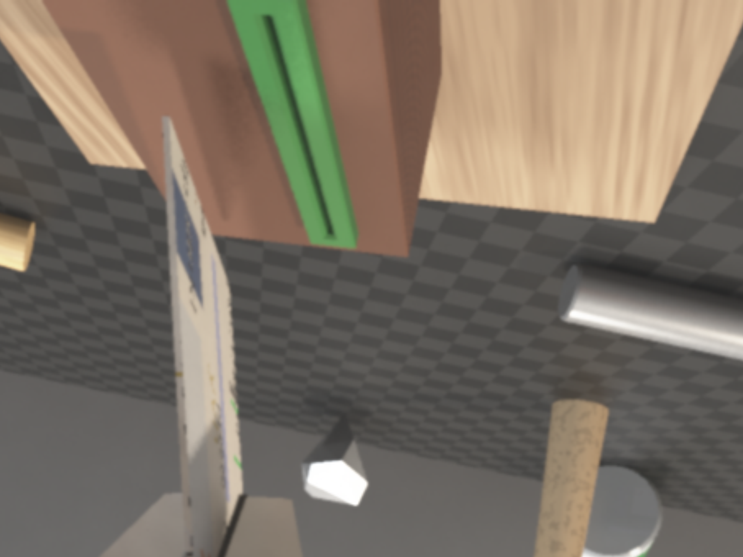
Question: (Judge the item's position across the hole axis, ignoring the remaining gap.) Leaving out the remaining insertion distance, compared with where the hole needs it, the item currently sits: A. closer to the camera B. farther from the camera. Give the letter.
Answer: B
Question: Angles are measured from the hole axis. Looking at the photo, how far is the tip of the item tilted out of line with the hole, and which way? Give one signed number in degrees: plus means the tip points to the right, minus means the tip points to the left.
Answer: -14.8°
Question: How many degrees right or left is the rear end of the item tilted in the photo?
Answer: 14.8° right.
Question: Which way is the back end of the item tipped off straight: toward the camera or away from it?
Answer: The back end is tipped toward the camera.
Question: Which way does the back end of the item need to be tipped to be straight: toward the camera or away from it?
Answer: The back end needs to be tipped away from the camera.
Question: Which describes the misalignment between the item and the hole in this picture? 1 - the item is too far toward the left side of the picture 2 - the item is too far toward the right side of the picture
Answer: 1
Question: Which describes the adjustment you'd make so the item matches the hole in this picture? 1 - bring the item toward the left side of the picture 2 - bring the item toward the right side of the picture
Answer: 2
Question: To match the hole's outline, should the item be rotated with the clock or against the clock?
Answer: against
